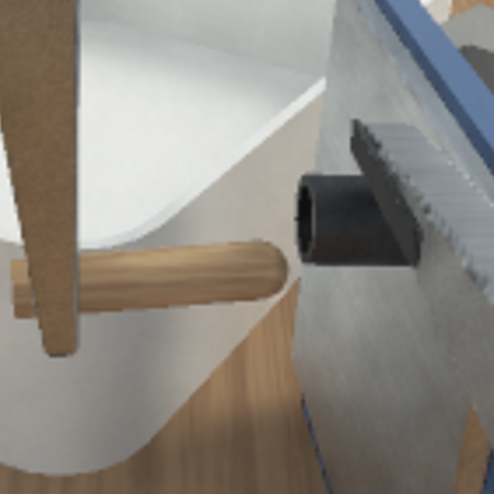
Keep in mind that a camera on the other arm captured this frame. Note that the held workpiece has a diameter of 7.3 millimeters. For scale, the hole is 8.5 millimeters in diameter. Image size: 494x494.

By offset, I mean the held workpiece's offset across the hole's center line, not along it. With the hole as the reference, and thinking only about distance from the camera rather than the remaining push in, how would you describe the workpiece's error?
Further from the camera than the target
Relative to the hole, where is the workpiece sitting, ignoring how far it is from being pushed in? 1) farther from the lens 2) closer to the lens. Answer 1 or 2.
1
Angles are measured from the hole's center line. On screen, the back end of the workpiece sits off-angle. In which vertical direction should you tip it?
Up
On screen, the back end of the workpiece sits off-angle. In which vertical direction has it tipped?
Down
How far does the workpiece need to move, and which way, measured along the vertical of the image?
5.9 mm toward the top
